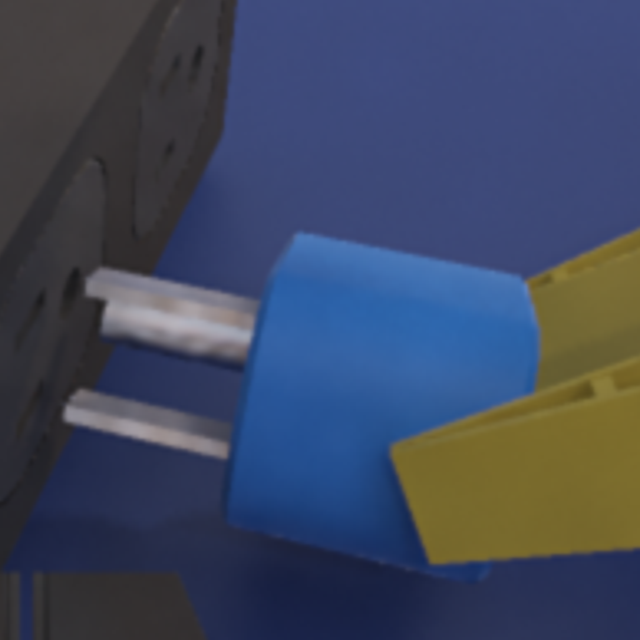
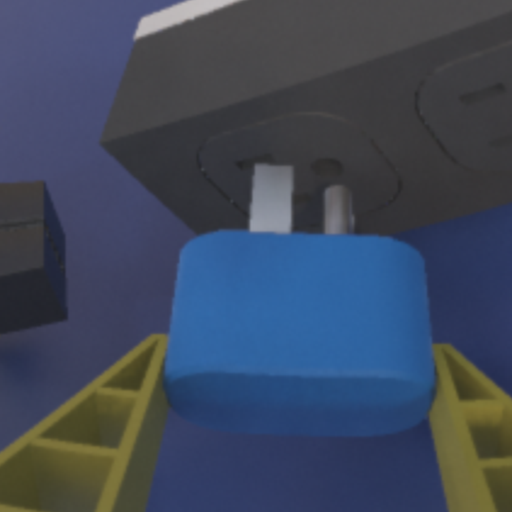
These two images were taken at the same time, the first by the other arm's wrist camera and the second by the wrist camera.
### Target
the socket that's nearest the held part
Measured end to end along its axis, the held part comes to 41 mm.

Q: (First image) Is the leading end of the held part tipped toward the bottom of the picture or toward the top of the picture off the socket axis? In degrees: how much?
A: down, 4°
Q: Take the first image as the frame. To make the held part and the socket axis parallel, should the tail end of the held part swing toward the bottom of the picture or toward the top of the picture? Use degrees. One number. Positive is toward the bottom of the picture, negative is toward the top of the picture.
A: 4
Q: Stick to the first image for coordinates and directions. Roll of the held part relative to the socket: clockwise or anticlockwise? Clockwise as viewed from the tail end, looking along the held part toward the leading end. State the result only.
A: clockwise
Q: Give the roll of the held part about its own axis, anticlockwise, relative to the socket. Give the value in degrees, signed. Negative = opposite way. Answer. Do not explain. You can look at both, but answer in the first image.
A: -31
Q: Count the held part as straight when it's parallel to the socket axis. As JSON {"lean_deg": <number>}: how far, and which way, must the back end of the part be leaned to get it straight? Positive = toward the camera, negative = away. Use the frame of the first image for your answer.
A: {"lean_deg": 3}
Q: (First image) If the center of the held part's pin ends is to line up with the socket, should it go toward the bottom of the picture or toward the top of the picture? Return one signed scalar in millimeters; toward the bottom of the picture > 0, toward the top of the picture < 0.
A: 1.2
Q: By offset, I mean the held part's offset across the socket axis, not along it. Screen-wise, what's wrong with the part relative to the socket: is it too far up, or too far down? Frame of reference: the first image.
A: It's too far up on the screen.
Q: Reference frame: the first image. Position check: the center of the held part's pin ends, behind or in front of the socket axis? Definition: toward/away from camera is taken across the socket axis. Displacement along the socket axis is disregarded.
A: behind
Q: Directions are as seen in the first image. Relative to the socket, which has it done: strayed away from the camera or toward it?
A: away
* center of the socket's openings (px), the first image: x=49, y=331
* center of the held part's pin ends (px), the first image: x=89, y=330
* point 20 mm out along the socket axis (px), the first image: x=239, y=387
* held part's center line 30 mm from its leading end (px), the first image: x=388, y=396
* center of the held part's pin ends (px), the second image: x=304, y=190
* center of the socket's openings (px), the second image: x=298, y=175
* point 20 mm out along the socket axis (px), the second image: x=286, y=271
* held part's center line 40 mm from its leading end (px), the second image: x=299, y=401
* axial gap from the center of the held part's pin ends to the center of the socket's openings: 3.8 mm
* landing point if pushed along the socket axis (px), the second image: x=306, y=173
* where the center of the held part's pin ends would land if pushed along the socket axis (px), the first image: x=54, y=320
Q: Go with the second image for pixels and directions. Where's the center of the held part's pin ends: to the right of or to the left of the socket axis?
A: right
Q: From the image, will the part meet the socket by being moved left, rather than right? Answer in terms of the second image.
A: Yes
